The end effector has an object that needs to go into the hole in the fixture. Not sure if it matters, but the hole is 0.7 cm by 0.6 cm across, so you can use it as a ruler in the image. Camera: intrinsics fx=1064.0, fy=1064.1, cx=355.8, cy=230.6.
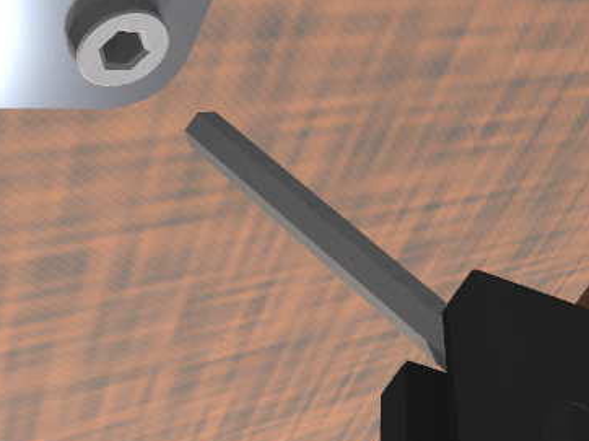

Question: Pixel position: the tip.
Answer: [200, 127]
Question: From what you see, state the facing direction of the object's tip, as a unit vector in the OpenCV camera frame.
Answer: [-0.63, -0.52, 0.57]
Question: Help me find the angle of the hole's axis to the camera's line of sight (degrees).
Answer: 46
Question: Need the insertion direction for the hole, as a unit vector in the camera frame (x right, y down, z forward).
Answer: [-0.48, -0.73, 0.49]
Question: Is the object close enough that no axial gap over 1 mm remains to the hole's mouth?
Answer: No
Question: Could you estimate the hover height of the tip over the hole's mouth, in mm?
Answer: 17.3
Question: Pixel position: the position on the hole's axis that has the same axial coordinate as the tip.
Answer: [170, 129]
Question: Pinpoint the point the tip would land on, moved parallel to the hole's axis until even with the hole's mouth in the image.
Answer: [154, 50]
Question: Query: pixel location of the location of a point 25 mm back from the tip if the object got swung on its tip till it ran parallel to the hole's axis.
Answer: [277, 255]
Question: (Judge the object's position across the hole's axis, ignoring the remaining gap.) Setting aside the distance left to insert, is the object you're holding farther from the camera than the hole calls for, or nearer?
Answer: Farther
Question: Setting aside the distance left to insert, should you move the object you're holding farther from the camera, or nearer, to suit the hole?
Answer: Nearer
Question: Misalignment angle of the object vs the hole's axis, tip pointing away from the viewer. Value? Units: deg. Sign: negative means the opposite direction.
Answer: 8
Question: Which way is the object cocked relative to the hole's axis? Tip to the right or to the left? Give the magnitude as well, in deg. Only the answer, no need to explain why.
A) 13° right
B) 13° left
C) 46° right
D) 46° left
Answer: B
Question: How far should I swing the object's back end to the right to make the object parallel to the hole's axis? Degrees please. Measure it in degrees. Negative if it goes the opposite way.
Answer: -13
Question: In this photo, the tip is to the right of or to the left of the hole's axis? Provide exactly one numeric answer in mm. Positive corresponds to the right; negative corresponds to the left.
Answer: 3.9
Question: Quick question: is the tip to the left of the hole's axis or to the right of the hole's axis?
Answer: Right
